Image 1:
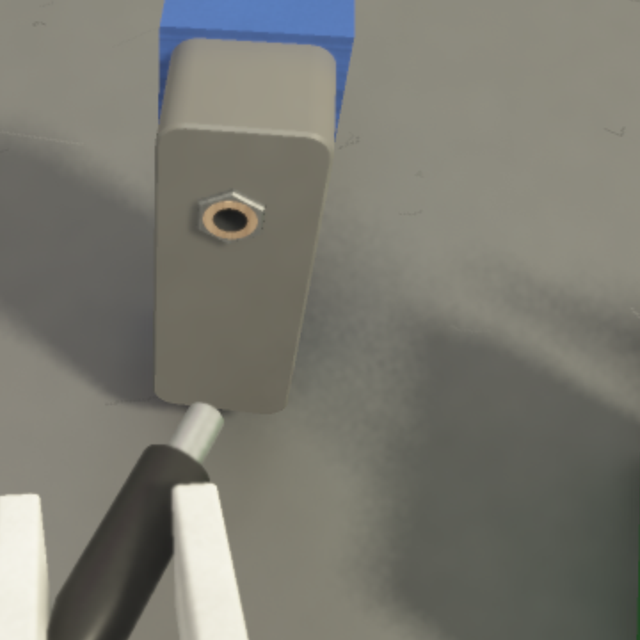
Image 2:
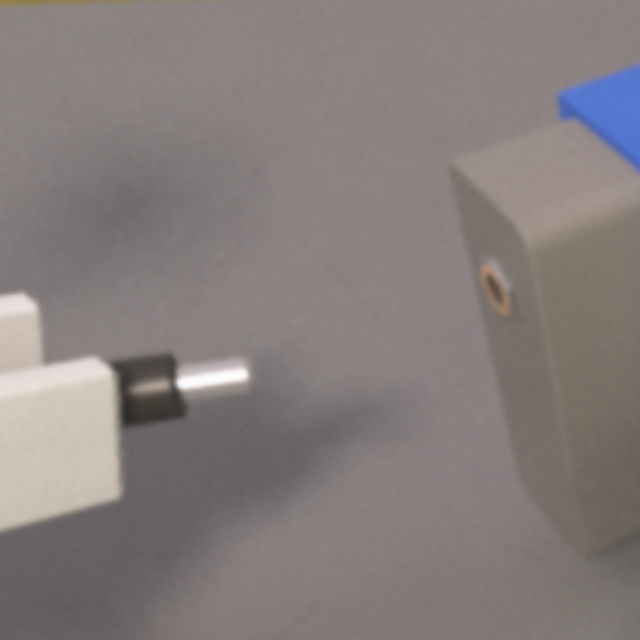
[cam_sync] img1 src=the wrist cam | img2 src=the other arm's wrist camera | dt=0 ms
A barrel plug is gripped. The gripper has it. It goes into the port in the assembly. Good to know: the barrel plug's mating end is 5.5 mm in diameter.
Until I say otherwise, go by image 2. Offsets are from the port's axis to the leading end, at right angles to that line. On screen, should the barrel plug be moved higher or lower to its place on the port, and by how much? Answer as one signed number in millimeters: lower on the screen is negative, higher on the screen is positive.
-2 mm
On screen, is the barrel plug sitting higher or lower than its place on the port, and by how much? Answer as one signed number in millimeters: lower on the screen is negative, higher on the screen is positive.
+2 mm
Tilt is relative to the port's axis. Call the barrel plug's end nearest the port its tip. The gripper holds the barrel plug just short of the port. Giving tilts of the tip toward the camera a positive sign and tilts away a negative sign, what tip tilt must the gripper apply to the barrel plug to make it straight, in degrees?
-13°
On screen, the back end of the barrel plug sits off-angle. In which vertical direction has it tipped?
Up
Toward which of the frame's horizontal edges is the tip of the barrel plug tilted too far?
Toward the bottom edge
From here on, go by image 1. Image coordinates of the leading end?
(208, 412)
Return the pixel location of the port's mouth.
(230, 220)
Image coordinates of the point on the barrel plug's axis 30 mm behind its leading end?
(112, 581)
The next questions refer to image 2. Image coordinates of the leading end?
(254, 374)
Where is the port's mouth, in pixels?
(495, 289)
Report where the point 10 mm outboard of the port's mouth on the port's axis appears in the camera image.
(440, 312)
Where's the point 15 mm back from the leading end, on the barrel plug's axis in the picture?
(148, 389)
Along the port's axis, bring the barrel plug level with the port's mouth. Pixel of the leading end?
(492, 278)
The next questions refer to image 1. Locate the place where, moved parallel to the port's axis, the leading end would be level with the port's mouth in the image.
(230, 210)
